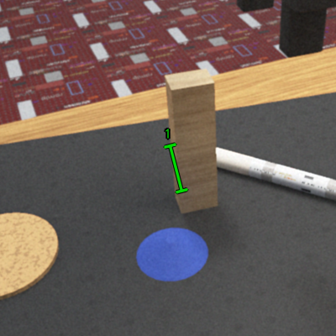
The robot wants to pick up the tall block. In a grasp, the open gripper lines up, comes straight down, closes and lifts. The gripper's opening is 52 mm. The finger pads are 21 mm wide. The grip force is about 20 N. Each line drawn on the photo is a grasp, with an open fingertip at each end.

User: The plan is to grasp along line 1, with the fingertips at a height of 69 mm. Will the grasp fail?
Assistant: Yes.
